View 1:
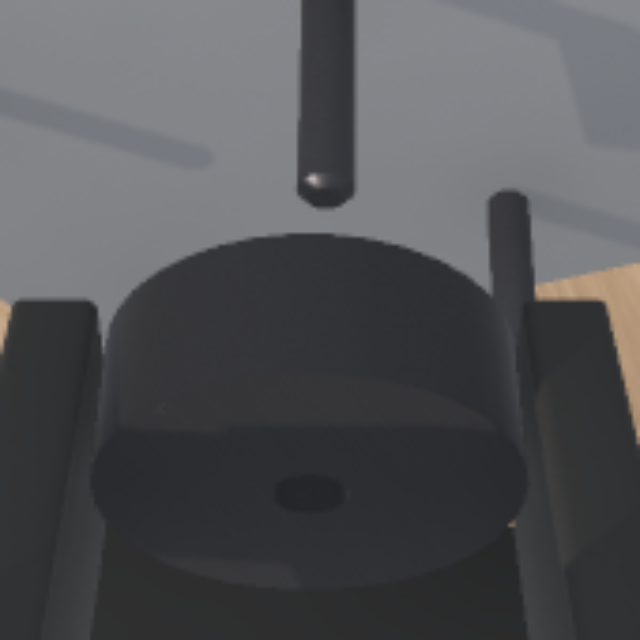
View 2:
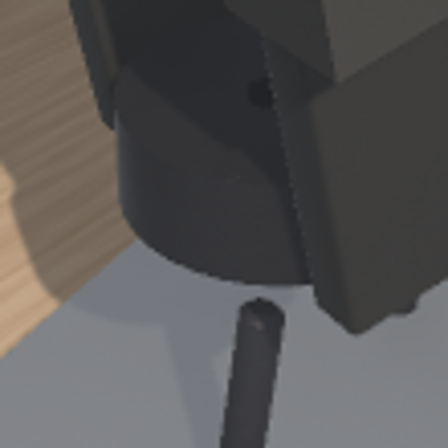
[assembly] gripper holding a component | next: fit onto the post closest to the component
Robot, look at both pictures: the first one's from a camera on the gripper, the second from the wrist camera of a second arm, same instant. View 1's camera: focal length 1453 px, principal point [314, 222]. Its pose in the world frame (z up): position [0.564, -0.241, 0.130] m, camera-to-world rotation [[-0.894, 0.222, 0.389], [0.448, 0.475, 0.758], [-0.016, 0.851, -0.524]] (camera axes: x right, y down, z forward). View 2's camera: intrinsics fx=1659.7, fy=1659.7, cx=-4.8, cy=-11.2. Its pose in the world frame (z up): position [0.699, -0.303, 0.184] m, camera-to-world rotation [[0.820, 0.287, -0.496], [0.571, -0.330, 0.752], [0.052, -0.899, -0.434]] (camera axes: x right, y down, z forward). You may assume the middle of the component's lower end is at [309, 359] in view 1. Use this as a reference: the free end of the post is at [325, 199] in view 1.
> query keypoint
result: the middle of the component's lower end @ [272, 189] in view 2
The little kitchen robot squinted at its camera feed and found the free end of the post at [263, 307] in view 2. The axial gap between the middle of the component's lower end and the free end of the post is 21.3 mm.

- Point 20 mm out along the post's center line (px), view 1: [323, 359]
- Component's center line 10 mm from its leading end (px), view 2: [272, 128]
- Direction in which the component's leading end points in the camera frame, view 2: [0.07, 0.88, 0.48]
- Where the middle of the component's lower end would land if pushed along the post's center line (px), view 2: [253, 317]
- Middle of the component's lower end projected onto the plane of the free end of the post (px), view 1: [313, 185]
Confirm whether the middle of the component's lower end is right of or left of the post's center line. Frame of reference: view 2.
Left
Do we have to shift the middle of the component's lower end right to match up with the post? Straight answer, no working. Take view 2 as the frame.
Yes
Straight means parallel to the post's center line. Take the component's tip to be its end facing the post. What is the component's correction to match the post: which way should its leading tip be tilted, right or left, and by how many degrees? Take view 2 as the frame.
Left, 6 degrees
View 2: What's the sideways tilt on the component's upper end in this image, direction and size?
Left, 6°
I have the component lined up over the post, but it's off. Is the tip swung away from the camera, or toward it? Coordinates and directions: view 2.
Away from the camera.
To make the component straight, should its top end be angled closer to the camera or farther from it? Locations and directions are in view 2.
It should be angled farther from the camera.
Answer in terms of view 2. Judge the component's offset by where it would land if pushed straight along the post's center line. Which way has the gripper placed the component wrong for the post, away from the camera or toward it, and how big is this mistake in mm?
Toward the camera, 2.9 mm.
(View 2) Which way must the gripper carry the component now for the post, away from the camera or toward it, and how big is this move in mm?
Away from the camera, 2.9 mm.
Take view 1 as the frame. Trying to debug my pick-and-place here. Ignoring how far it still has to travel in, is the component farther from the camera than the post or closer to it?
Closer
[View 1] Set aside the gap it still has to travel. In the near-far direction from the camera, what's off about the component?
It's too near the camera.
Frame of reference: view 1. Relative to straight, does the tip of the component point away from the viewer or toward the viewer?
away
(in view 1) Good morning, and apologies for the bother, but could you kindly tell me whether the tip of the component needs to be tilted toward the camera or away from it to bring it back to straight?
Toward
